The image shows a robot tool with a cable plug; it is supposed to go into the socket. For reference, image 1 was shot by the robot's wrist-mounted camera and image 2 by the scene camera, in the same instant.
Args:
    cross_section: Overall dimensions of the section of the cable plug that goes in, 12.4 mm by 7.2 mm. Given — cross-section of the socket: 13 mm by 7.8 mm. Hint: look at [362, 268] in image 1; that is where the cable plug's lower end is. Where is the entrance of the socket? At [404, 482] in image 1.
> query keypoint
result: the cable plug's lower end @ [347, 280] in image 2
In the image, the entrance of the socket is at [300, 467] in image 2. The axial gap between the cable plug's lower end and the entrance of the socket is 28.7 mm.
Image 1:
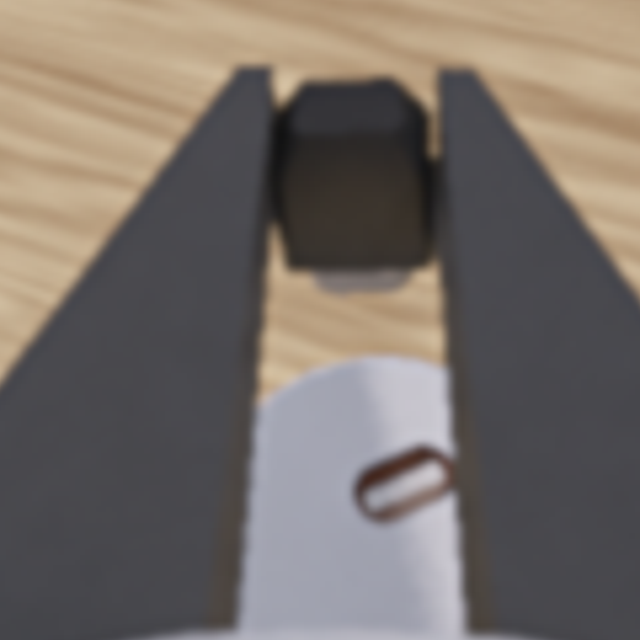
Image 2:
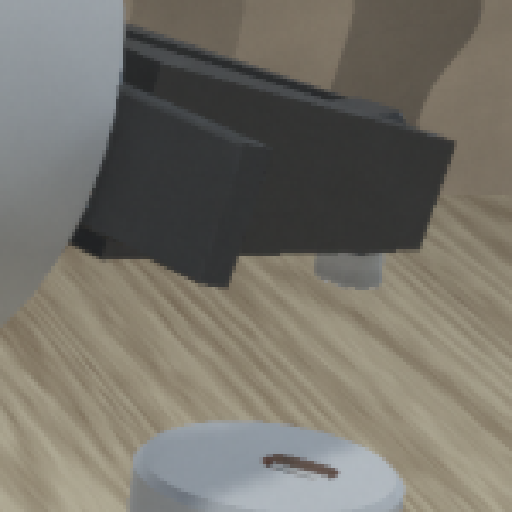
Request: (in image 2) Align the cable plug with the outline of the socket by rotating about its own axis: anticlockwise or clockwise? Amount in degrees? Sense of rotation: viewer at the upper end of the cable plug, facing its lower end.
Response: 25° anticlockwise

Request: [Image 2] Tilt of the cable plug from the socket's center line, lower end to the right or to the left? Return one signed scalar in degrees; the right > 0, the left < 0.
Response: 3

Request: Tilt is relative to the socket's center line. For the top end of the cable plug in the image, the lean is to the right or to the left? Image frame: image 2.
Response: left

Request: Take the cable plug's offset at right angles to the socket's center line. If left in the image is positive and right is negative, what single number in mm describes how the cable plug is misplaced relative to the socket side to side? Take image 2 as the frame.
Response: -3 mm

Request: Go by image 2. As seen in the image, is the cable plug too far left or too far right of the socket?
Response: Too far right

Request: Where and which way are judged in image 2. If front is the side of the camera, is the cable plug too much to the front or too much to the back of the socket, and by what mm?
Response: Too much to the back, 10 mm.

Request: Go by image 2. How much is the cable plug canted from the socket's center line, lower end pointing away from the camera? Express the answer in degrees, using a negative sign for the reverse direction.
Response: -1

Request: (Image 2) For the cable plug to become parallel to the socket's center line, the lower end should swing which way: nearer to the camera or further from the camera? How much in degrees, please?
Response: 1° further
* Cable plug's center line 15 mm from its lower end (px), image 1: [354, 184]
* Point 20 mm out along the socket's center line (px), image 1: [406, 387]
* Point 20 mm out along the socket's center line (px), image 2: [315, 349]
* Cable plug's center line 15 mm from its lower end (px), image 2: [355, 188]
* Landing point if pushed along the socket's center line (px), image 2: [323, 448]
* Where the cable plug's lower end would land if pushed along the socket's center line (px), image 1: [363, 410]
